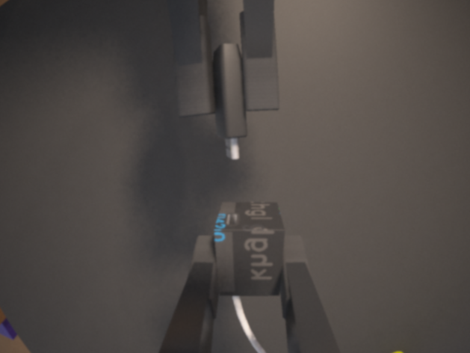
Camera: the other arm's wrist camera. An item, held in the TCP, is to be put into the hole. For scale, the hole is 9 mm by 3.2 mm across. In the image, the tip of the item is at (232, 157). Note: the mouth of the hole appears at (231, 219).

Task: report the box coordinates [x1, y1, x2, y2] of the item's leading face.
[226, 155, 239, 159]
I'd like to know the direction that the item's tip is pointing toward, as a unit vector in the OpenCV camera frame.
[0.06, 0.91, 0.42]
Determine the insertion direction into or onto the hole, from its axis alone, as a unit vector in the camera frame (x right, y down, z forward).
[0.00, 0.91, 0.42]
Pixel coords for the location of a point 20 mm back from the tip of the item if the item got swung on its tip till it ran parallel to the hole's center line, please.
(231, 95)
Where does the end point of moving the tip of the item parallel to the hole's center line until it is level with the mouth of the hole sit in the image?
(234, 217)
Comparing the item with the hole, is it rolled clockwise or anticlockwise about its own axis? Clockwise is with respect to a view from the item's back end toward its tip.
Anticlockwise
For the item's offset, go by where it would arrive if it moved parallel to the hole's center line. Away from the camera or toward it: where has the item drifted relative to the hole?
Away from it
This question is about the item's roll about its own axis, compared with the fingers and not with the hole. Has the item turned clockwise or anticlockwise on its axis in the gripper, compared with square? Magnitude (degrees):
20° anticlockwise
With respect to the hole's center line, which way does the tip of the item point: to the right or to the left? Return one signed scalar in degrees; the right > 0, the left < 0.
3
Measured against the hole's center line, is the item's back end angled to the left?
Yes
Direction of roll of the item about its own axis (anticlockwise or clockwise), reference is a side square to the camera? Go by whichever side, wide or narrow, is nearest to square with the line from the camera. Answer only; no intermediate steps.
Anticlockwise
